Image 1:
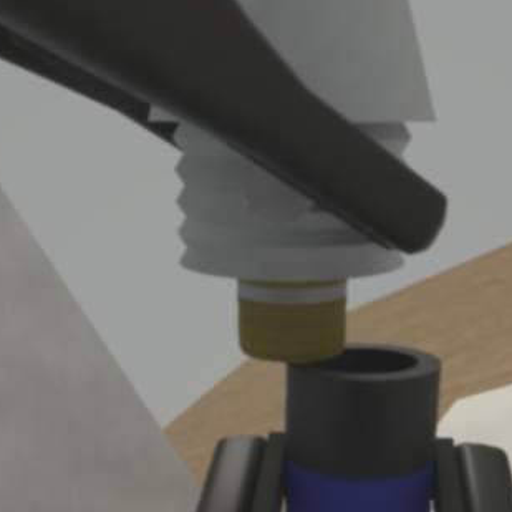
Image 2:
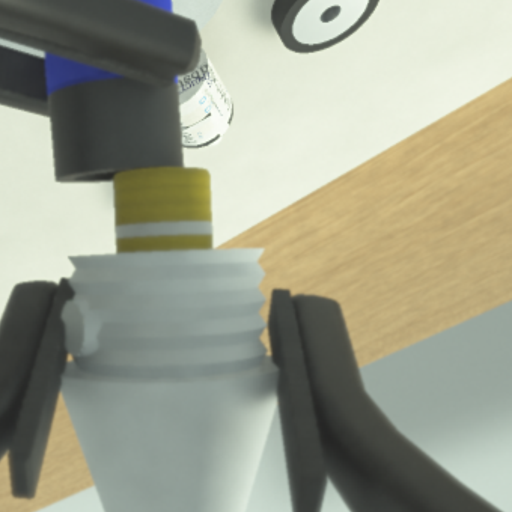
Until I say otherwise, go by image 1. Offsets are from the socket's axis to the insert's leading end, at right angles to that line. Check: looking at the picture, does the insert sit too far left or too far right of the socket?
Too far left

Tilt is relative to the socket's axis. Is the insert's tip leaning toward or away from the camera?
It's leaning away from the camera.

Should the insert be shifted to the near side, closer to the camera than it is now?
Yes
